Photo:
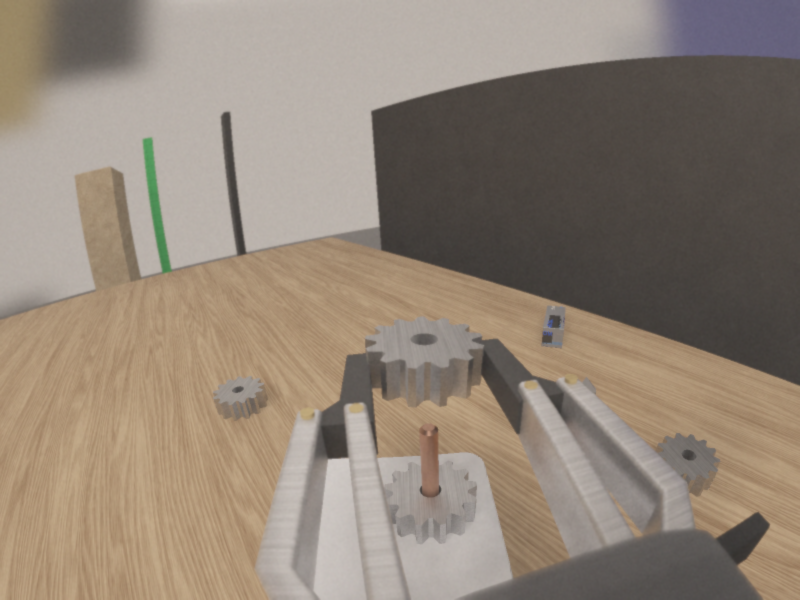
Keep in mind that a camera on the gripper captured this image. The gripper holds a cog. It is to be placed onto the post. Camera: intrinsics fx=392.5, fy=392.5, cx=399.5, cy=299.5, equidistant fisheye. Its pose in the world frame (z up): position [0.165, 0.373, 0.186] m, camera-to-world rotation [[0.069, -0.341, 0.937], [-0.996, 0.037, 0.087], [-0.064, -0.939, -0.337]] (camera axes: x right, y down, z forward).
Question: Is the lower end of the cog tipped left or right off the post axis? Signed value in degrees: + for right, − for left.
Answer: -3
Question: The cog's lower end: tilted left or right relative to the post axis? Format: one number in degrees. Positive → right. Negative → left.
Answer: -3
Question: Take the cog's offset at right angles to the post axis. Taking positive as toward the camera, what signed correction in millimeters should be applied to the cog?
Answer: +2 mm
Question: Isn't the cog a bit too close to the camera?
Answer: No
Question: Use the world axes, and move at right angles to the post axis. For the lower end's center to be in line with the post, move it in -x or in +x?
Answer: -x
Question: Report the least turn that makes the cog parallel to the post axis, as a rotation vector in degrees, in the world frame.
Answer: [-3, 0, 0]
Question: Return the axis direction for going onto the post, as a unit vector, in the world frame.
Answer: [0.00, 0.00, -1.00]
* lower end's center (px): (424, 375)
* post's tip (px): (428, 427)
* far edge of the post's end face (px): (428, 423)
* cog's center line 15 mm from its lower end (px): (424, 342)
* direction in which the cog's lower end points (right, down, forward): [0.02, 0.94, 0.34]
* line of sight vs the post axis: 52 degrees
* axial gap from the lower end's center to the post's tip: 26 mm
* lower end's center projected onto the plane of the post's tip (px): (426, 424)
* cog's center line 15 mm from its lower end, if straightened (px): (422, 342)
